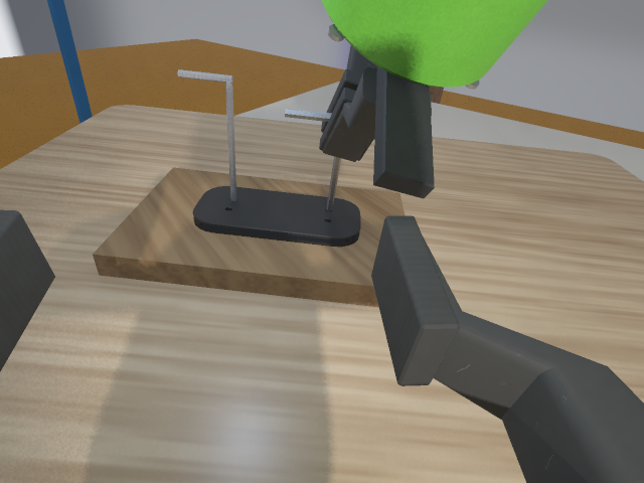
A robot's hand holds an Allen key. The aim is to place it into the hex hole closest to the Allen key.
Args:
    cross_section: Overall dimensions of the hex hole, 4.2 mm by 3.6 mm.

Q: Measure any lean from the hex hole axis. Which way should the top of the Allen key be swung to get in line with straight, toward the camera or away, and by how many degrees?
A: Away from the camera, 29°
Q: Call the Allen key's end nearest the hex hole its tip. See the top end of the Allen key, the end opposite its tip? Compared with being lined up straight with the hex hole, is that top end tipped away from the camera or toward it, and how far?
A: Toward the camera, 29 degrees.
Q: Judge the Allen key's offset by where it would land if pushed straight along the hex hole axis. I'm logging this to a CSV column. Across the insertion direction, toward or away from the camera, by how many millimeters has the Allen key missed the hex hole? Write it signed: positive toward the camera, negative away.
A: 3
